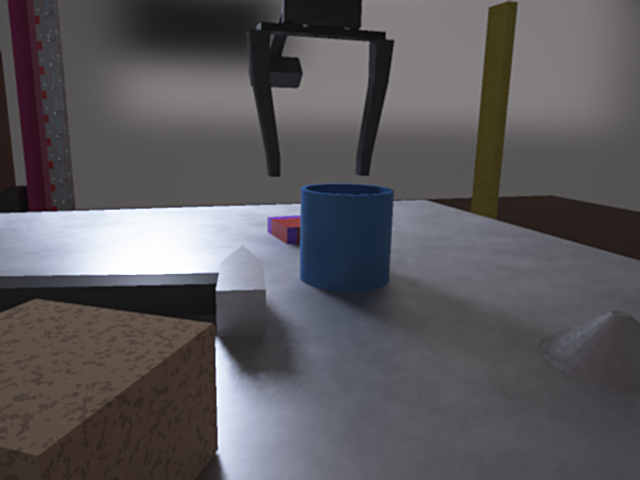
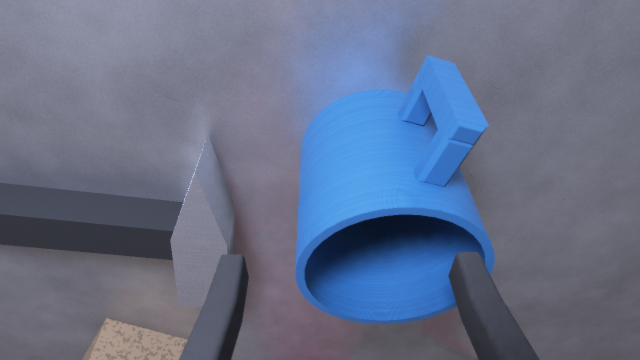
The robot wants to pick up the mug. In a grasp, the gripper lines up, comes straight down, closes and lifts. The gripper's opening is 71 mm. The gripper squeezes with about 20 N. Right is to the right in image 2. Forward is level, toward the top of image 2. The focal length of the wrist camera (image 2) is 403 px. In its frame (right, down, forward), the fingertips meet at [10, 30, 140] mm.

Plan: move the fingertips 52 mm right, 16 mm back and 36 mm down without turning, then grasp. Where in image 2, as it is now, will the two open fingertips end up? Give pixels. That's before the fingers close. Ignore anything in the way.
[380, 220] and [542, 218]

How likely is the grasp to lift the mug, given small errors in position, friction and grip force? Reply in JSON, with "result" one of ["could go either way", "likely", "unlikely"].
{"result": "likely"}
